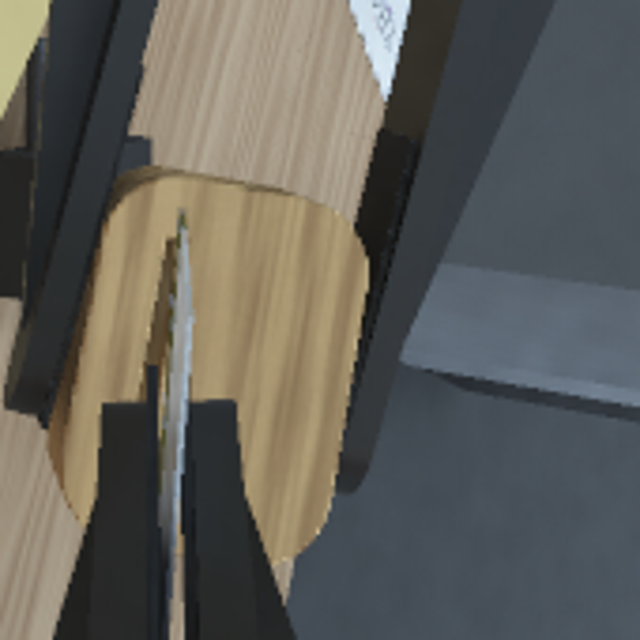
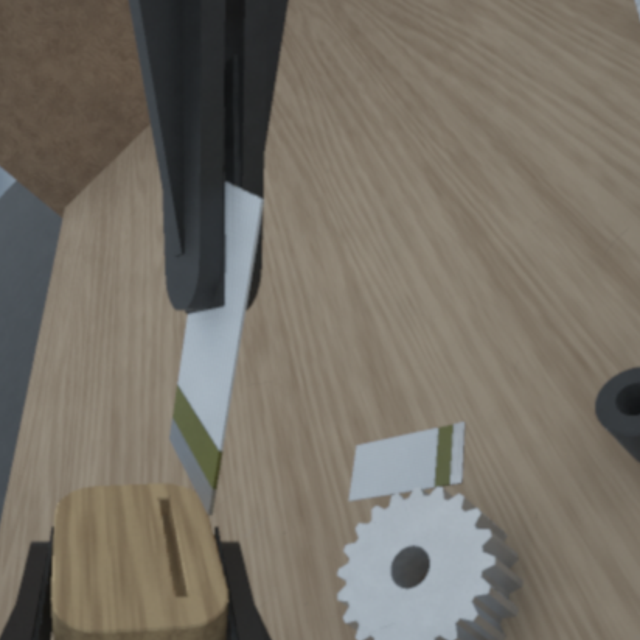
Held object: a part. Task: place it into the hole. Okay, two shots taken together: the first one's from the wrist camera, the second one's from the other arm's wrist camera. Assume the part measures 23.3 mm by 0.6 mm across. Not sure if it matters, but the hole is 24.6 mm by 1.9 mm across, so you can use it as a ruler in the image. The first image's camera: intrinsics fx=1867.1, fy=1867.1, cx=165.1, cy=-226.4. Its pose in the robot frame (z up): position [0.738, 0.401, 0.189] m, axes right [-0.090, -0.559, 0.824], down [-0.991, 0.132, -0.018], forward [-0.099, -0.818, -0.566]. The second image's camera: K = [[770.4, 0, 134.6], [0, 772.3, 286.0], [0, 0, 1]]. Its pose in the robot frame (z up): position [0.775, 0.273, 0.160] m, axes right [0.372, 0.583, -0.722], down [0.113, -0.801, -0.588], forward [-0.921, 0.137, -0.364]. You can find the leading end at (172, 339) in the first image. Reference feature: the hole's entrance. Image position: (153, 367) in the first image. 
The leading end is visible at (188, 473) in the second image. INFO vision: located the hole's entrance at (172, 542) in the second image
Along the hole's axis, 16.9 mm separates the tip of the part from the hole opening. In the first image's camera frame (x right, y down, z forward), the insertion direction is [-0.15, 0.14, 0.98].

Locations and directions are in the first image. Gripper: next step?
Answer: Tilt the part's rear end 8 degrees right and 4 degrees up in the image, pivoting on its leading end. Turn it 7 degrees clockwise, as seen from its rear end. Shift the part 0.7 mm right and 5.1 mm down in the image. Then push it straight in.
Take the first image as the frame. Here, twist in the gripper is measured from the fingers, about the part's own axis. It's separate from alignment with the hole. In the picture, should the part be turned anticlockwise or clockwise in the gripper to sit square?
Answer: anticlockwise
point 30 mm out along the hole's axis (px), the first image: (204, 428)
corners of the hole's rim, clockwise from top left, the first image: (167, 238), (186, 242), (139, 498), (119, 495)
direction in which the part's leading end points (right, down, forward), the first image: [0.00, 0.07, 1.00]
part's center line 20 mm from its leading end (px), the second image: (207, 352)
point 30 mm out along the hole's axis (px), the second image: (176, 383)
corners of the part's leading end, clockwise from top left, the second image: (169, 440), (173, 440), (211, 514), (207, 514)
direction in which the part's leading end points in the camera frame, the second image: [-0.12, 0.96, 0.25]
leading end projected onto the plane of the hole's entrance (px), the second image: (186, 561)
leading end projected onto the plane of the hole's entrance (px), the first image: (146, 313)
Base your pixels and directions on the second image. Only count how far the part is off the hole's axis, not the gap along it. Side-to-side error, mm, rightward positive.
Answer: 2.3 mm
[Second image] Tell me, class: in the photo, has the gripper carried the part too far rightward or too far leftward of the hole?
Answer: It has carried it too far rightward.
